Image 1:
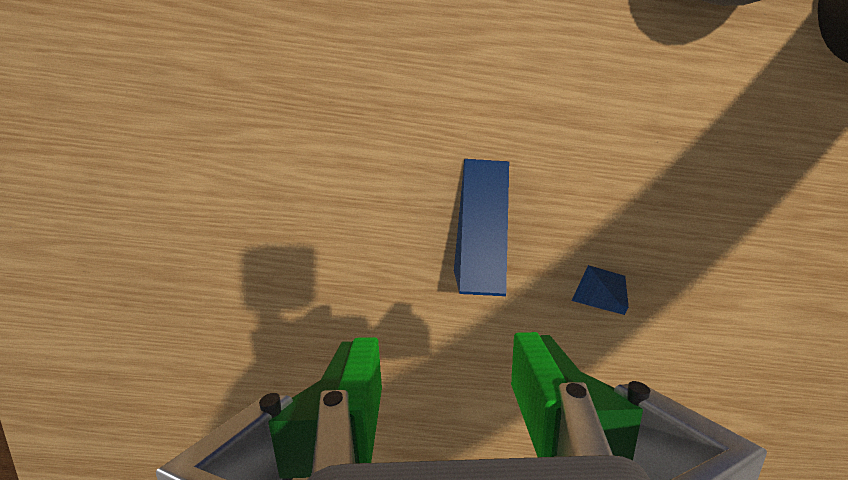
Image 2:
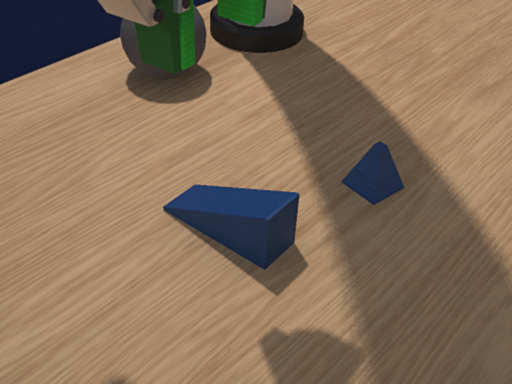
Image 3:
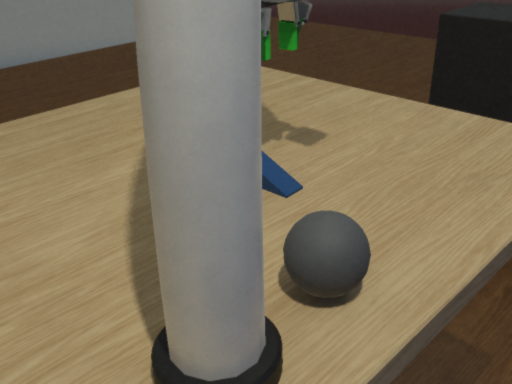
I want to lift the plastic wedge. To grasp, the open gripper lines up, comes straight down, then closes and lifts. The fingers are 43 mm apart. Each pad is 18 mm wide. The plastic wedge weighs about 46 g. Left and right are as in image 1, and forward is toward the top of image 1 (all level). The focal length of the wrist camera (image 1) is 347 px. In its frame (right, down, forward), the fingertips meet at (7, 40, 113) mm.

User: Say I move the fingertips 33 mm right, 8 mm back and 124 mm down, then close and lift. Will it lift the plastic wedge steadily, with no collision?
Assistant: Yes.

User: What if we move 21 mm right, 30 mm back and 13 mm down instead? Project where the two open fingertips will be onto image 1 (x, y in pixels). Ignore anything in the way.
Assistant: (442, 408) and (552, 404)

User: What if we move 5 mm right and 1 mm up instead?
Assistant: (396, 365) and (529, 361)

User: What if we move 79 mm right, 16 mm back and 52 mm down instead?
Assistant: (556, 321) and (644, 319)

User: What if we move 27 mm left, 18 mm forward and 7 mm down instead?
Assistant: (297, 305) and (428, 300)

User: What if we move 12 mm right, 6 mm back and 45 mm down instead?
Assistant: (418, 311) and (512, 308)

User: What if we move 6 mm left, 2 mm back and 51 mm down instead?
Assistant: (379, 297) and (472, 294)
